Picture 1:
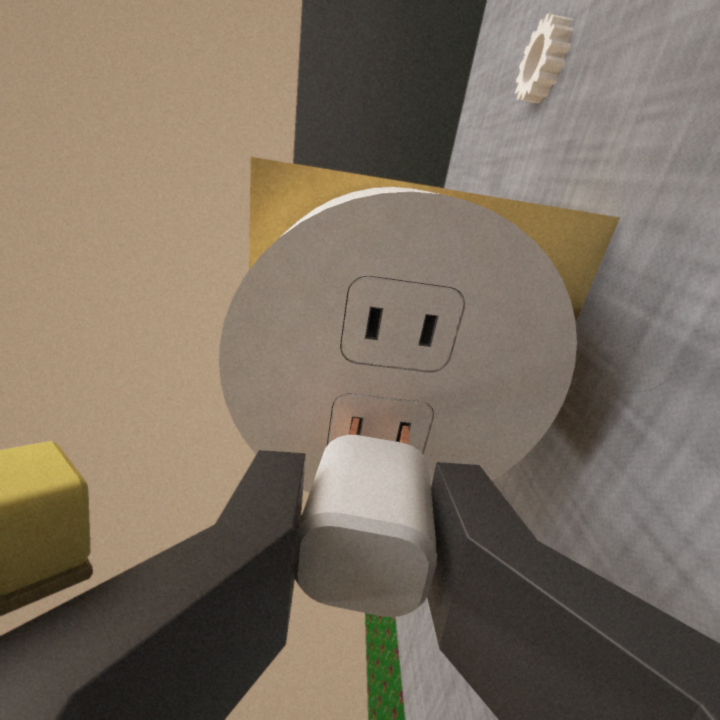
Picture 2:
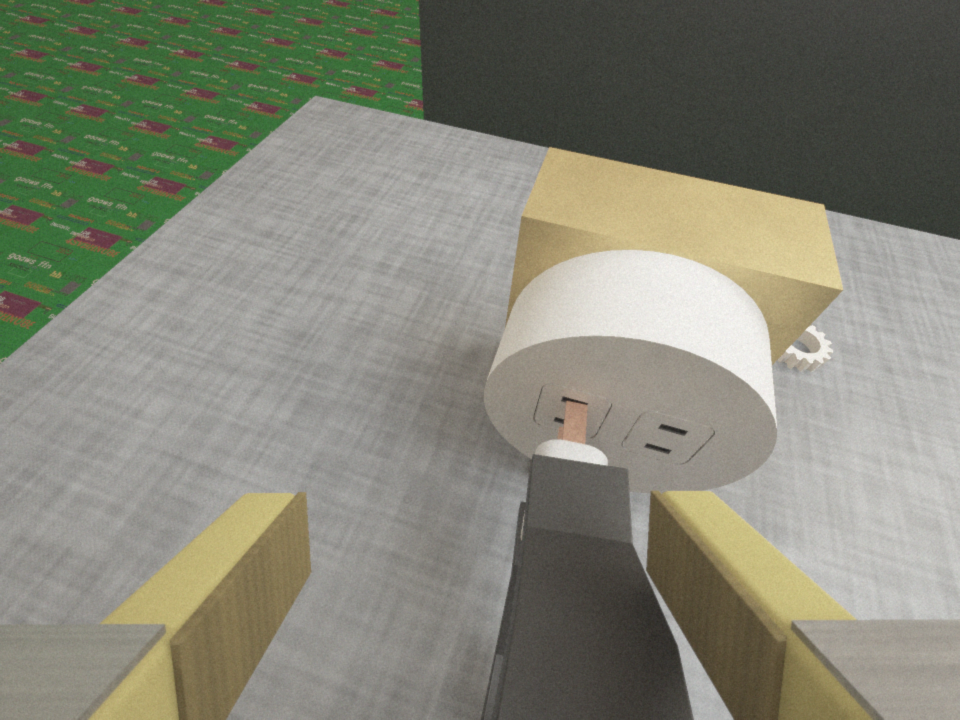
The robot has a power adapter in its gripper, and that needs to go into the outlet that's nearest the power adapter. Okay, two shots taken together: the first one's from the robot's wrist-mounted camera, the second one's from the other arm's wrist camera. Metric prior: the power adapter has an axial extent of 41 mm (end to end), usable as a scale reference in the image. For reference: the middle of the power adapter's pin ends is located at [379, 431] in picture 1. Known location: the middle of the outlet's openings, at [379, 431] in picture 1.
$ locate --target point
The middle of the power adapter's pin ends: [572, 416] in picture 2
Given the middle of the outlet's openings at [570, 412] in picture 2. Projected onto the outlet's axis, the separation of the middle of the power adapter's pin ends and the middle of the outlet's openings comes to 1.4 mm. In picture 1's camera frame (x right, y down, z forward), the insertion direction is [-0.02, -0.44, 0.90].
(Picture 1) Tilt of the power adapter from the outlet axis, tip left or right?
right
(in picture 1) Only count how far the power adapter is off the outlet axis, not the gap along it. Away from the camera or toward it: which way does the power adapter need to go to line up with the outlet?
away
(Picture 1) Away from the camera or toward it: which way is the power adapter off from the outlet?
toward
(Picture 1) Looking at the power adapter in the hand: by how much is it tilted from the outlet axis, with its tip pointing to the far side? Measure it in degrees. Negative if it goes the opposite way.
6
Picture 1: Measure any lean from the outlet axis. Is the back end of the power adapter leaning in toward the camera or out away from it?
toward
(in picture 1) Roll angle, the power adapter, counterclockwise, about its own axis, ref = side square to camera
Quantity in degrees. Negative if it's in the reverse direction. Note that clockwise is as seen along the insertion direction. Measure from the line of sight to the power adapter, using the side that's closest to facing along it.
-1
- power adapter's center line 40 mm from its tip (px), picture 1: [361, 566]
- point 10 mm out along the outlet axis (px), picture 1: [382, 457]
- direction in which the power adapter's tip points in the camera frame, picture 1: [0.12, -0.35, 0.93]
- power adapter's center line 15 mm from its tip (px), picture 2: [568, 456]
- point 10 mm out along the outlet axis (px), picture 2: [564, 439]
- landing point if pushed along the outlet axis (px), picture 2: [573, 413]
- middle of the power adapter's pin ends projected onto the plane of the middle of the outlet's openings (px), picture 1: [379, 428]
